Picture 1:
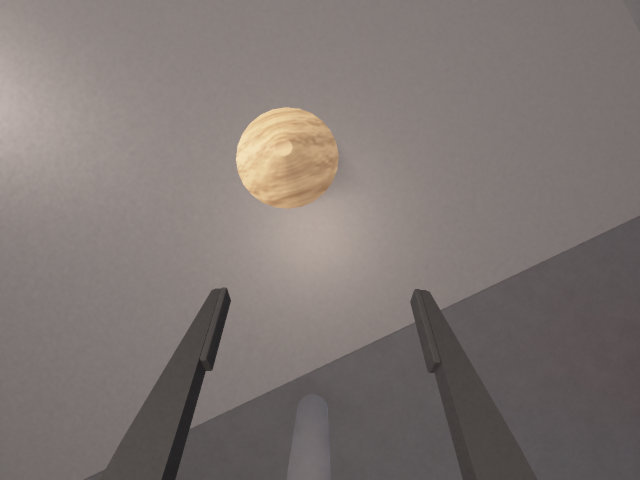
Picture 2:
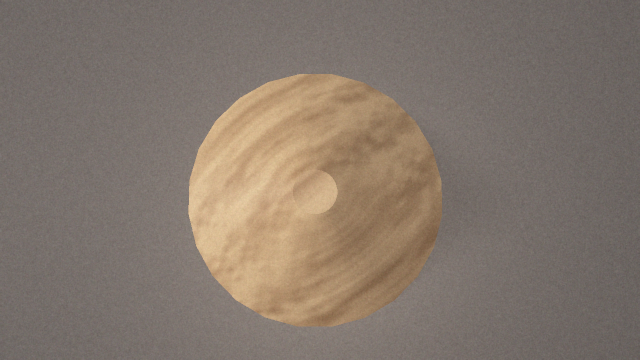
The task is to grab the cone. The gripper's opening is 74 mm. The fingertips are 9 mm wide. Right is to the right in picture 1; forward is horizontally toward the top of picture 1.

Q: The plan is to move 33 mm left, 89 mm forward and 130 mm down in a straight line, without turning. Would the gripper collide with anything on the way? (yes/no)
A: yes
